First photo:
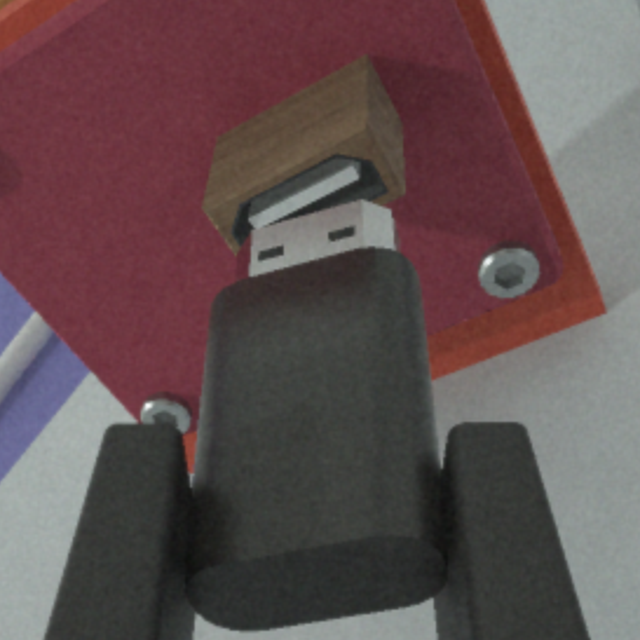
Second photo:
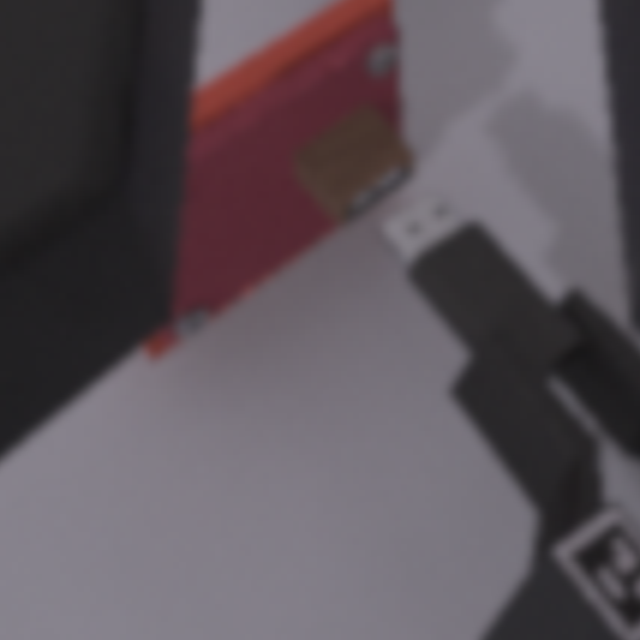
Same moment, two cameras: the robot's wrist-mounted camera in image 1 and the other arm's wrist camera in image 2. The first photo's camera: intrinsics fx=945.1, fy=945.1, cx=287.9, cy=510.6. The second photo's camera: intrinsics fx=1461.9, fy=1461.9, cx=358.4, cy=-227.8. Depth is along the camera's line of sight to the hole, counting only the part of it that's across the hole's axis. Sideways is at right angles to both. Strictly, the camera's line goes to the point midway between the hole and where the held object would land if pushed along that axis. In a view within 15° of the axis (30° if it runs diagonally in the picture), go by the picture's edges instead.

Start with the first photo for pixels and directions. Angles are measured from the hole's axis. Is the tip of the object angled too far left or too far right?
Too far left
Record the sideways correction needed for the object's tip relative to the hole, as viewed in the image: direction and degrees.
Right, 2°
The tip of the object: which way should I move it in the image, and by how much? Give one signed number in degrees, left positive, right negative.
-2°
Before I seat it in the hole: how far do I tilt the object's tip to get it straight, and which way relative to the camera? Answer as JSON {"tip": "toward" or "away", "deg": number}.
{"tip": "away", "deg": 4}
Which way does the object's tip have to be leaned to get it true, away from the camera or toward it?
Away
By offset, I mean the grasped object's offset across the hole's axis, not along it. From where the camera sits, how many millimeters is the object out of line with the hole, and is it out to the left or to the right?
1.3 mm, to the right
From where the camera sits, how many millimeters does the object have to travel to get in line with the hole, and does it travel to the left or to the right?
1.3 mm, to the left
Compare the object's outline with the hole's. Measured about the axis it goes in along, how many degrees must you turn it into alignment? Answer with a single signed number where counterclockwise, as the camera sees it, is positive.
+12 degrees
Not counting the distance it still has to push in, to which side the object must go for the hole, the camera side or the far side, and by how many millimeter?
To the far side, 1.0 mm.
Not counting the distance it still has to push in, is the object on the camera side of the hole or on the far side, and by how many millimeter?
On the camera side, 1.0 mm.
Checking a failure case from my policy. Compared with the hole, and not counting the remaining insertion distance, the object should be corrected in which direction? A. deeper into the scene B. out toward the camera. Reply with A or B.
A
